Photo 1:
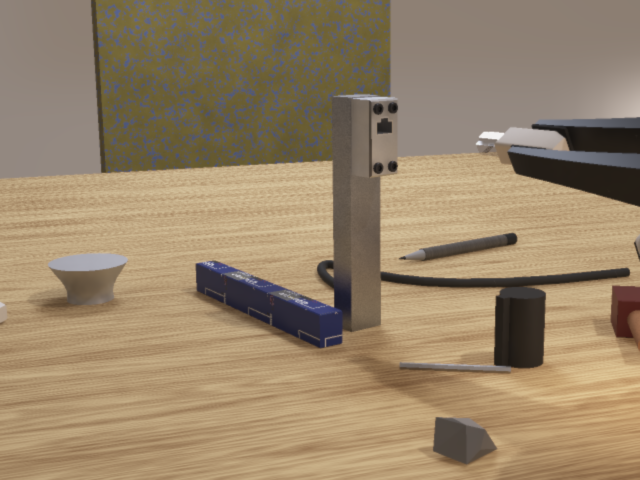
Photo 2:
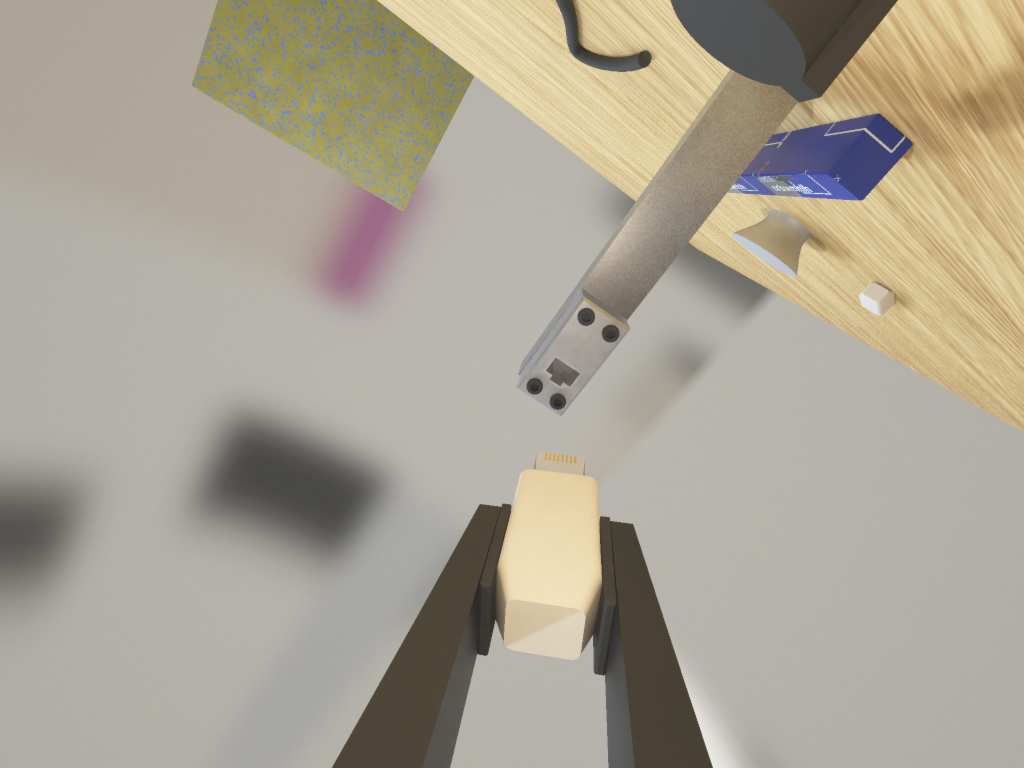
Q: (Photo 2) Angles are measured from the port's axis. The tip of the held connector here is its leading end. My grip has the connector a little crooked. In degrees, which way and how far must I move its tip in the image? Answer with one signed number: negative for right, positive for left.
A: 1.6°
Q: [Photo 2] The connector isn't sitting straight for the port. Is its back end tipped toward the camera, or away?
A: Toward
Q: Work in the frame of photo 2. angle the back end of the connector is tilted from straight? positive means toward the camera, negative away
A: +1.6°
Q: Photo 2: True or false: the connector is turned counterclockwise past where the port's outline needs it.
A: True
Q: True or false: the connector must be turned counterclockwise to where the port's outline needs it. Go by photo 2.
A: False
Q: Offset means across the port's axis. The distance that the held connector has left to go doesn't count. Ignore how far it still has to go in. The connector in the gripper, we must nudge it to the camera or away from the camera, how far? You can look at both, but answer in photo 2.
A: Away from the camera, 3.4 mm.
